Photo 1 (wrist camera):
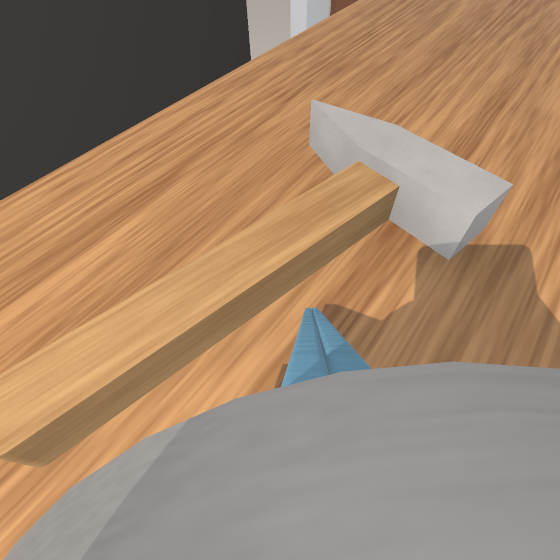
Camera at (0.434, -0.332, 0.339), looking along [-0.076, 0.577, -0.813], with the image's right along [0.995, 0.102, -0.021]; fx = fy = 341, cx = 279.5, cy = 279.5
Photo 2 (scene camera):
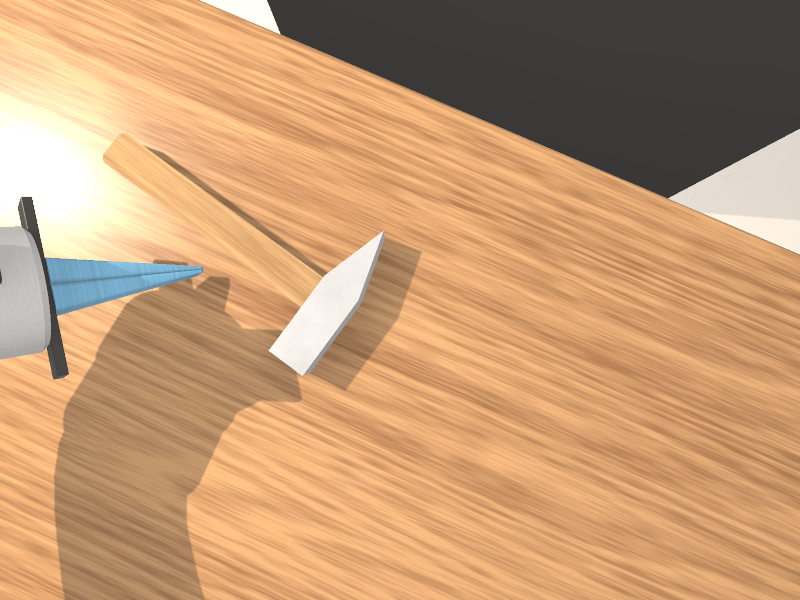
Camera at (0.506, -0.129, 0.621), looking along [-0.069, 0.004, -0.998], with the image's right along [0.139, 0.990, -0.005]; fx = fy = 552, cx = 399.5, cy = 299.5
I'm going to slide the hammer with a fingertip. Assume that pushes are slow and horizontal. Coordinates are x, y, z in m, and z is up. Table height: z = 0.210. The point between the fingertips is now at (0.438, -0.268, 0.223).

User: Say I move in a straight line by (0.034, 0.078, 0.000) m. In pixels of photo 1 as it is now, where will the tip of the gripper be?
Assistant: (384, 191)

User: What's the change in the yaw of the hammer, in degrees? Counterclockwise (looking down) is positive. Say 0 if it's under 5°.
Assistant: -11
